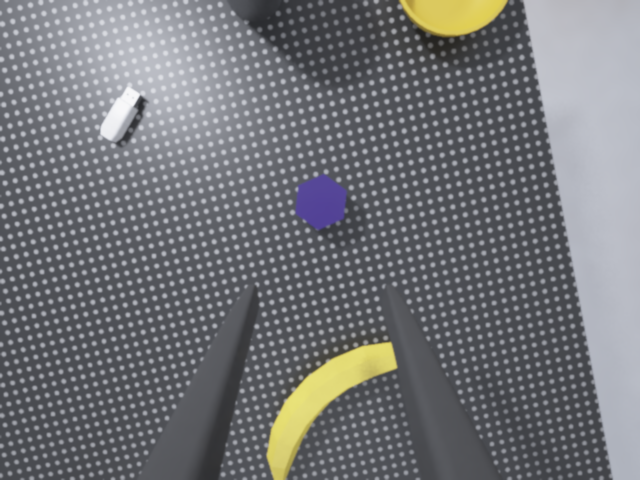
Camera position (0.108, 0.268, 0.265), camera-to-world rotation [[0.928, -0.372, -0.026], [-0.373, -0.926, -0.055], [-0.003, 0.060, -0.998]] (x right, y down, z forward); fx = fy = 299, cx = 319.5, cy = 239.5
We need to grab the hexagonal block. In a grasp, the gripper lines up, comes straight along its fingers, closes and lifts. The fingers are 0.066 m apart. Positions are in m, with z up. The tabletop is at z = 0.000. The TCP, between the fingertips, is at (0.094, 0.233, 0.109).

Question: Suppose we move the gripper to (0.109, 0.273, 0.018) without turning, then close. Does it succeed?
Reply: Yes
